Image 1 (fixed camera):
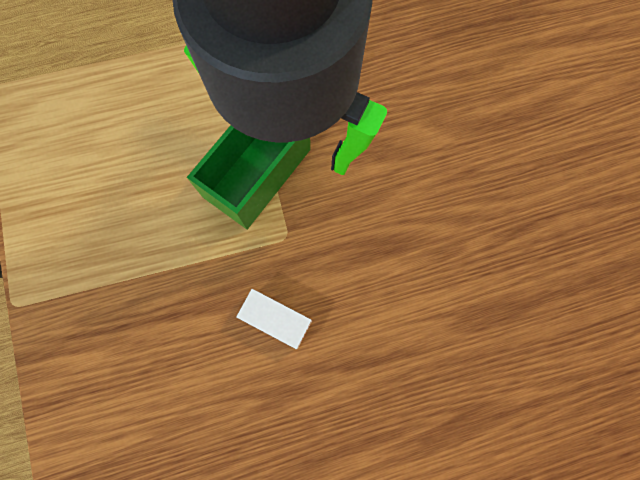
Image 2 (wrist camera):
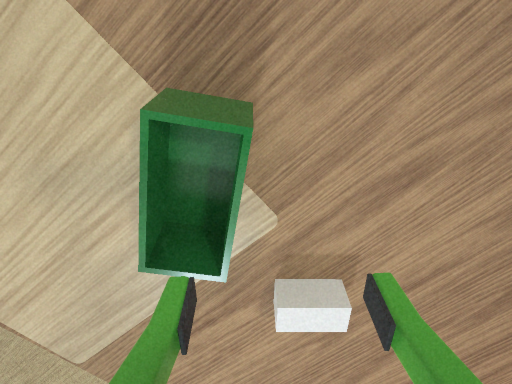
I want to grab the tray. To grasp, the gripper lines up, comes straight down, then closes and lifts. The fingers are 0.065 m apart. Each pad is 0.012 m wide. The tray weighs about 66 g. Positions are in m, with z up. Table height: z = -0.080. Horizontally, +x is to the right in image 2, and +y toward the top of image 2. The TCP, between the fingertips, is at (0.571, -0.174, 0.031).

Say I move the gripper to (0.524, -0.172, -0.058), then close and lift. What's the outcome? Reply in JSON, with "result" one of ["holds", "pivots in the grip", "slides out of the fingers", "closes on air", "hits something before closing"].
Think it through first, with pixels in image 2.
Open fingertips: (140, 181) and (246, 180)
Their height above the table: 0.022 m
Way in: clear.
The fingers overlap it by 0.032 m from their tips.
Width at the pads: 0.055 m
Once gripped, the pads press on it about 10° from head-on.
Weight: about 66 g
Center of mass: (197, 182), 0.001 m horizontally from the middle of where it's gripped
The pads can hold that.
Answer: {"result": "holds"}

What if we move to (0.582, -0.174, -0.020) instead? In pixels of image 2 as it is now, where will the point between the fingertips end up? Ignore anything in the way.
(293, 215)

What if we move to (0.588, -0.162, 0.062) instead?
(352, 336)

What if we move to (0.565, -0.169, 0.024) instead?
(265, 263)

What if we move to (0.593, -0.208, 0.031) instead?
(329, 344)

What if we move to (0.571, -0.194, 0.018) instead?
(276, 298)

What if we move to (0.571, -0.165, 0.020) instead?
(279, 250)

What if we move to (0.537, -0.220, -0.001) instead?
(209, 309)
